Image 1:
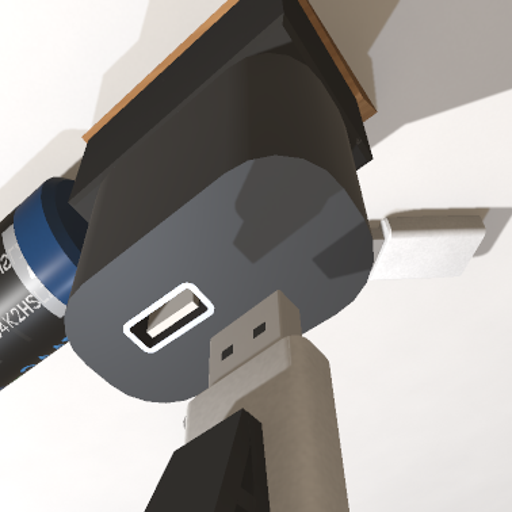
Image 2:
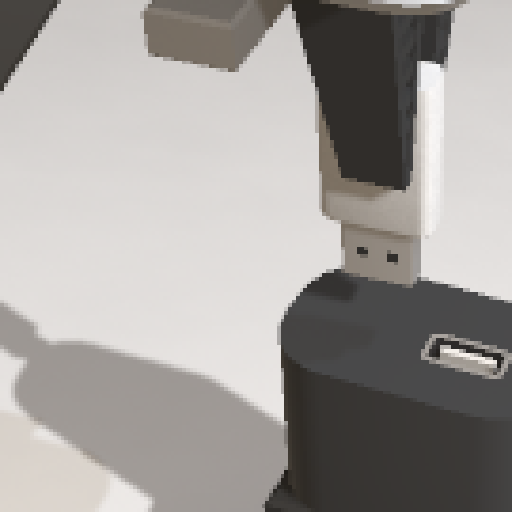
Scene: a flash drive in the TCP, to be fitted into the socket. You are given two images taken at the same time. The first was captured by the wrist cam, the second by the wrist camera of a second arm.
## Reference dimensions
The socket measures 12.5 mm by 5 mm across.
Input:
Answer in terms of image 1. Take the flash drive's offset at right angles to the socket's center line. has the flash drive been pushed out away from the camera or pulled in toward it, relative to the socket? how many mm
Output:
pulled in toward the camera, 9.3 mm
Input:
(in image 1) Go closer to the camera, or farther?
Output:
Farther.
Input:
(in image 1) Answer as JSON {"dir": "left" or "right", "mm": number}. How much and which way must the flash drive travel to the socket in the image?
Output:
{"dir": "left", "mm": 12.3}
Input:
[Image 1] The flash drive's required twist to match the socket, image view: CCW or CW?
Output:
CW
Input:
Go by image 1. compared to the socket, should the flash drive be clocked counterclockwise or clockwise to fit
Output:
clockwise
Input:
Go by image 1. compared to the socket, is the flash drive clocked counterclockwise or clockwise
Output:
counterclockwise
